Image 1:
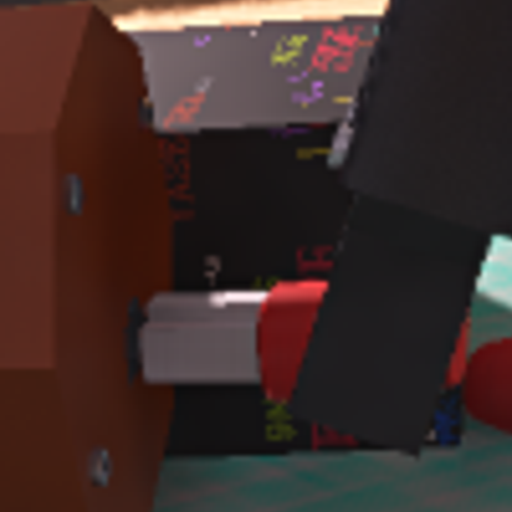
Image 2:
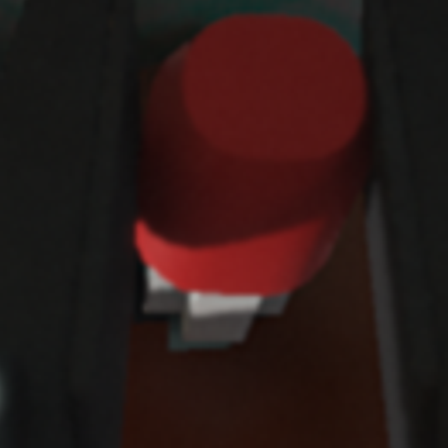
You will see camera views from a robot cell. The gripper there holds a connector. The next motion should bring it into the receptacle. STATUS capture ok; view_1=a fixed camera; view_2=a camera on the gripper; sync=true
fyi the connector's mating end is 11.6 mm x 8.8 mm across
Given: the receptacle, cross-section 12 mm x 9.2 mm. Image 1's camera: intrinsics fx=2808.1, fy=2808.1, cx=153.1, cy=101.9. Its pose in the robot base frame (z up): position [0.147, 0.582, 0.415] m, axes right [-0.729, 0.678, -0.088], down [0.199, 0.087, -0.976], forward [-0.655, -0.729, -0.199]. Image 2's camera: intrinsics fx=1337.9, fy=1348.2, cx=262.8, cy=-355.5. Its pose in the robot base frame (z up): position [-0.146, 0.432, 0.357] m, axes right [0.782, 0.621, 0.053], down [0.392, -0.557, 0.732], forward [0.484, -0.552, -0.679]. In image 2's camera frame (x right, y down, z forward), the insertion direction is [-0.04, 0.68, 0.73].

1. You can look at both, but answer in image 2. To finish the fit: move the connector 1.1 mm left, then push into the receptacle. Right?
Not yet. Swing the connector's tail end 6° left, pivoting on its leading end. Then make that move, and guide it straight in.
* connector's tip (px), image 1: (154, 343)
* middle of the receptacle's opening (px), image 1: (136, 344)
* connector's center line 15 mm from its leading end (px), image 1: (273, 341)
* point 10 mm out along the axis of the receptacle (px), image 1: (216, 342)
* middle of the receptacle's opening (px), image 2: (199, 278)
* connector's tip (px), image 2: (212, 272)
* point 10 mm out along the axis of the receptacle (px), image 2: (200, 236)
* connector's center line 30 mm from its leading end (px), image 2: (259, 131)
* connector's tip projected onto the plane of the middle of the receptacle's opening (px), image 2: (211, 282)
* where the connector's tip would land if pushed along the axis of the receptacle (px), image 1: (134, 343)
